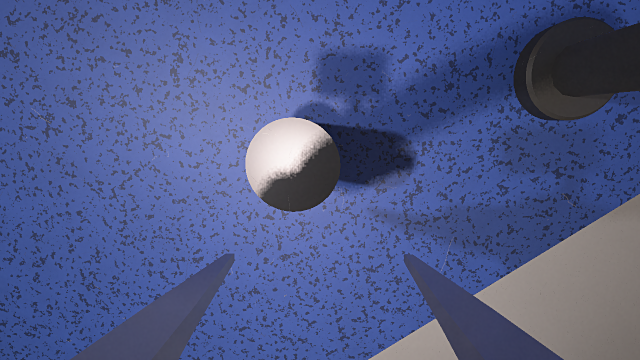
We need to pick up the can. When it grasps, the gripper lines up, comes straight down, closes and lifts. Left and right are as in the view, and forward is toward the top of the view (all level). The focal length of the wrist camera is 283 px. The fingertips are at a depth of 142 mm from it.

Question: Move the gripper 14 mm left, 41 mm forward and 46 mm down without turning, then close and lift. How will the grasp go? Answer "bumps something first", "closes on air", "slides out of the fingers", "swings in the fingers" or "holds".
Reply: holds

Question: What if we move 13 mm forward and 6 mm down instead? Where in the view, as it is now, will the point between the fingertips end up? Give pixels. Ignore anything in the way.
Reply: (319, 228)

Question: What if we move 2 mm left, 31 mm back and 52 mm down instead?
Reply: (316, 264)

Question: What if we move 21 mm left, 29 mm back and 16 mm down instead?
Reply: (282, 290)

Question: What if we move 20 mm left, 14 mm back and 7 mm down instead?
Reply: (281, 275)
